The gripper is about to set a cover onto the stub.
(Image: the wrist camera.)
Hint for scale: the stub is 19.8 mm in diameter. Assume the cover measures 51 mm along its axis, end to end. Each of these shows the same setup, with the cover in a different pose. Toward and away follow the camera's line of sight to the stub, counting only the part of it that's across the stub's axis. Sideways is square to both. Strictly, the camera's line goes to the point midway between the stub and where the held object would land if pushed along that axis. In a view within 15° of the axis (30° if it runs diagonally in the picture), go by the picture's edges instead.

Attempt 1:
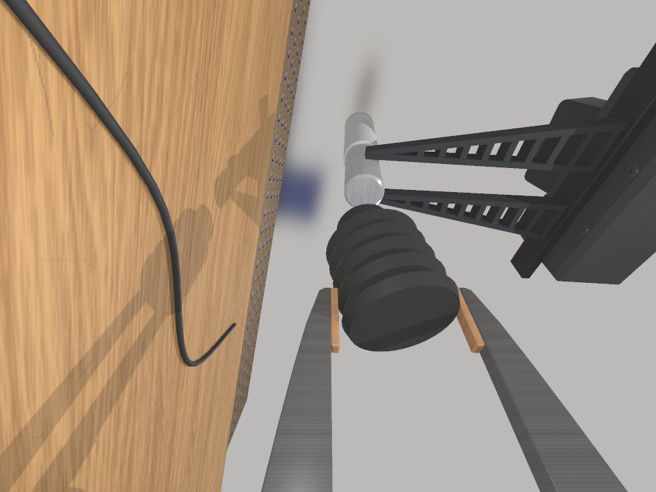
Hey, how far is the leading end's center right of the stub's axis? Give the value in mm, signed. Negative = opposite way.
-1.5
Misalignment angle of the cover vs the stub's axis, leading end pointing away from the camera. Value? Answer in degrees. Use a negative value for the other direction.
-3
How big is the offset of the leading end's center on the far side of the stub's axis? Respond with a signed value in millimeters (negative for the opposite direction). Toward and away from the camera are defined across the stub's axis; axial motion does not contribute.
6.6

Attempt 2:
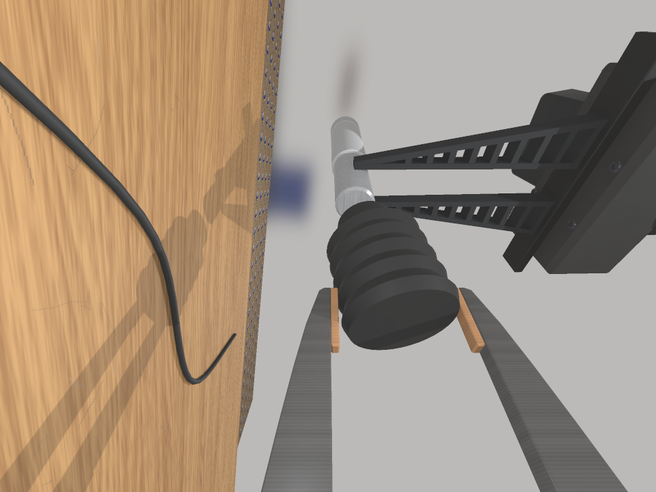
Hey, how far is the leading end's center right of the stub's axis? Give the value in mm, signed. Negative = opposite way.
3.0
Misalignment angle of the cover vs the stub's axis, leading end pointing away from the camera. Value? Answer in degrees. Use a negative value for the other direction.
-5
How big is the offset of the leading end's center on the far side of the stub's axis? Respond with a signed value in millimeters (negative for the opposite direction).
0.7

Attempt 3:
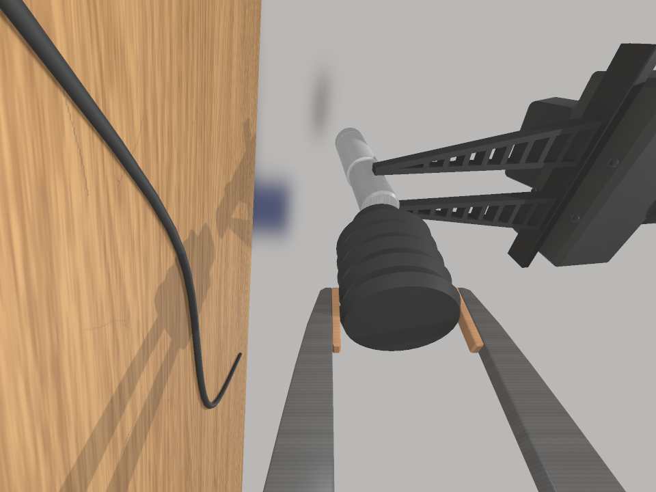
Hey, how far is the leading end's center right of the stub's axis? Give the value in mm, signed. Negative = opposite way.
-4.3
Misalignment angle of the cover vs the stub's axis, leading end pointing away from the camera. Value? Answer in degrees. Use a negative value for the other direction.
0
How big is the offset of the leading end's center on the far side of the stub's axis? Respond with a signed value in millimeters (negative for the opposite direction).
-2.1
